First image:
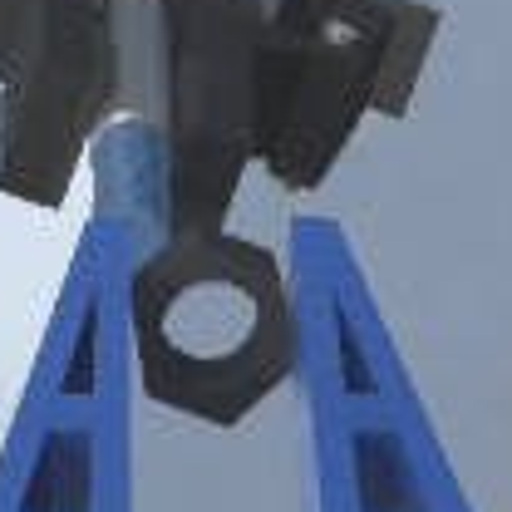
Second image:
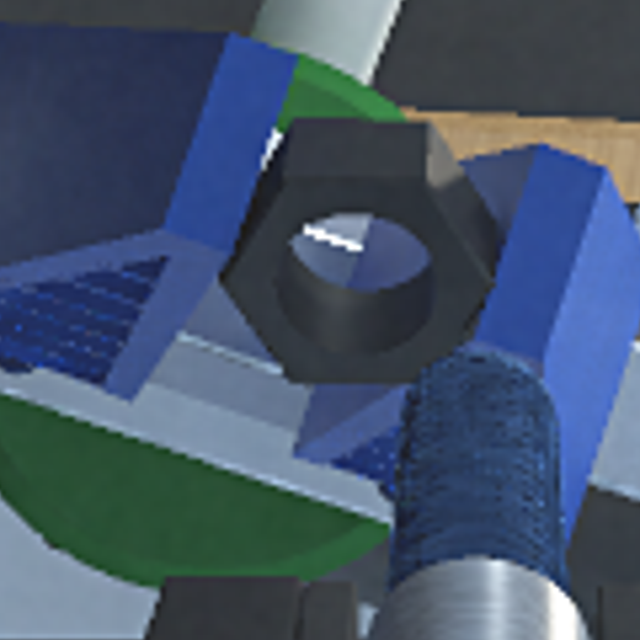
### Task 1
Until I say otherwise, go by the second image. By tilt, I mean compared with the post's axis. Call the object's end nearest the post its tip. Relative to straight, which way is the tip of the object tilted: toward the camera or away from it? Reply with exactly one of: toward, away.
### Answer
away

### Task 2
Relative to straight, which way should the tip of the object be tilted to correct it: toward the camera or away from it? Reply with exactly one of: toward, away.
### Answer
toward

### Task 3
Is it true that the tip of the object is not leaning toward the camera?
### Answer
Yes

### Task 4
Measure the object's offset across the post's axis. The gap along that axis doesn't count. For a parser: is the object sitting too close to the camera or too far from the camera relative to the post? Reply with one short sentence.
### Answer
It is too close to the camera.

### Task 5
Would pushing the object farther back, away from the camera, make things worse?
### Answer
No

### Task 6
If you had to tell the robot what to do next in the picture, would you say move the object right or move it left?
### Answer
I'd say move it right.

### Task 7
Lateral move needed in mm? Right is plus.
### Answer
6.6 mm

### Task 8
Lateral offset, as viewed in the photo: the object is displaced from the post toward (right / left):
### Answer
Left
